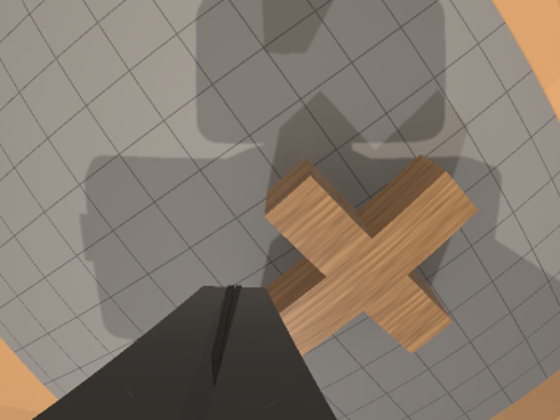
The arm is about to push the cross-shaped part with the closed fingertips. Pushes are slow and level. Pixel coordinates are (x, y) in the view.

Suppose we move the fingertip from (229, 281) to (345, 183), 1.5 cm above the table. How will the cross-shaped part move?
It slides, and turns clockwise by about 40° (seen from above).
